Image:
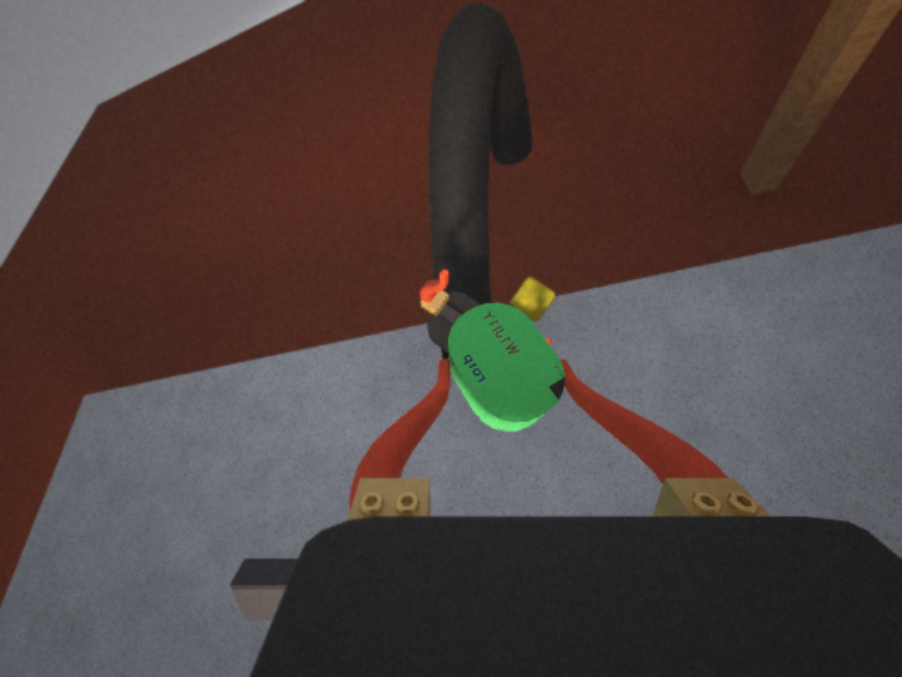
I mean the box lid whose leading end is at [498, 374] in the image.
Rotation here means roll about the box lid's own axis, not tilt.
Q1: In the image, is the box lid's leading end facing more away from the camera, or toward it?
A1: Away
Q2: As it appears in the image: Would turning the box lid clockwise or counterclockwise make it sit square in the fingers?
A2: Clockwise
